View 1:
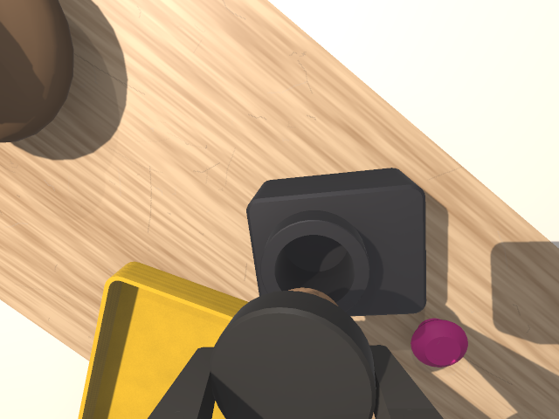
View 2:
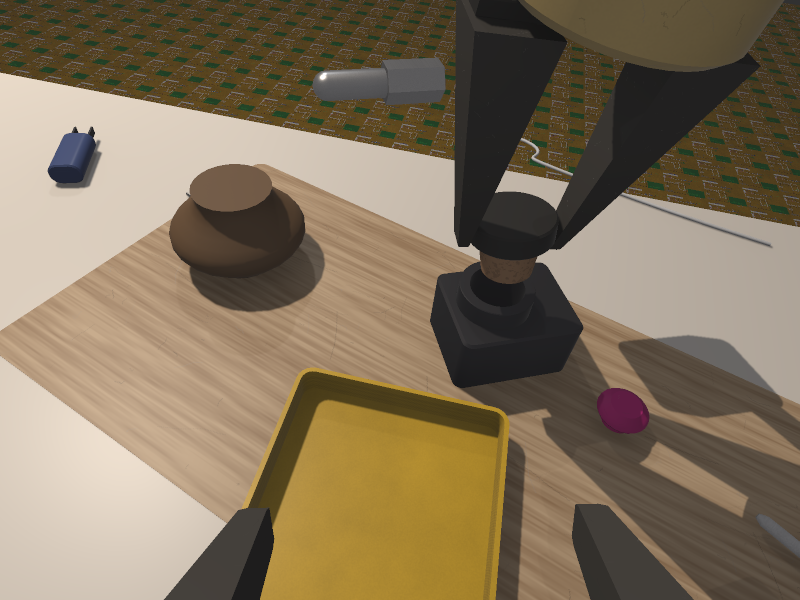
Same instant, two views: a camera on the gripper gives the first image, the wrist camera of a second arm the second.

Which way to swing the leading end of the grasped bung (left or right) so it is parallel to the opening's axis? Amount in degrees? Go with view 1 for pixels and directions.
left, 6°
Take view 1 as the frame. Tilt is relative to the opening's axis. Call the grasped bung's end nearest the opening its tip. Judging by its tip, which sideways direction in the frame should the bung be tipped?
Left
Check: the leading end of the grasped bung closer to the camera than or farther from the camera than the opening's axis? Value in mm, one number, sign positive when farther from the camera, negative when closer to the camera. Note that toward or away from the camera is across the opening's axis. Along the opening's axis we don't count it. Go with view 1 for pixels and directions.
+8.2
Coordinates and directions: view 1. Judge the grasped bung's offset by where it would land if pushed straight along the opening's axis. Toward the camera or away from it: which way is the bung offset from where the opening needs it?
Away
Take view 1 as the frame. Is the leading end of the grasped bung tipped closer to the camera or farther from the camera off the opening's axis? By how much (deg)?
farther, 6°
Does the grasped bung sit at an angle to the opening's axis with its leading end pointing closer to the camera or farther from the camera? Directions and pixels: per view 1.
farther
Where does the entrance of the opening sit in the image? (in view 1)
(314,272)
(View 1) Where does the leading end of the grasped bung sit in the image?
(305,324)
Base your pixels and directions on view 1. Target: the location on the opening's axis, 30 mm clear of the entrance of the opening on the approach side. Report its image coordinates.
(312,316)
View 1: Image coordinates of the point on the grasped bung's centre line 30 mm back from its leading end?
(289,382)
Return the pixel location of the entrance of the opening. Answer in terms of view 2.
(497,286)
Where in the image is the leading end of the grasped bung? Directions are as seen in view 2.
(506,267)
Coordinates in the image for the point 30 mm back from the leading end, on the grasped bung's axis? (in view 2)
(512,218)
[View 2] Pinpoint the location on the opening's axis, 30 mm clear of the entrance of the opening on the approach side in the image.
(509,245)
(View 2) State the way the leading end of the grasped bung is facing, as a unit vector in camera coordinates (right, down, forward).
[0.04, 0.74, 0.68]
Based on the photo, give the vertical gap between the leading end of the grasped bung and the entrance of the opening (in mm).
22.4 mm
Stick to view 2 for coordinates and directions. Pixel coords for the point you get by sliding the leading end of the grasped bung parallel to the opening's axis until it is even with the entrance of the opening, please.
(497,297)
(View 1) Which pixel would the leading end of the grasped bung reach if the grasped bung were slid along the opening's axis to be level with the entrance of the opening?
(307,290)
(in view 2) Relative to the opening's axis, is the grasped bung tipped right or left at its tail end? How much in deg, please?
left, 8°
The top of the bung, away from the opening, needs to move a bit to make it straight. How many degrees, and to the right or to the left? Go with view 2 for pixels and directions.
8° to the right
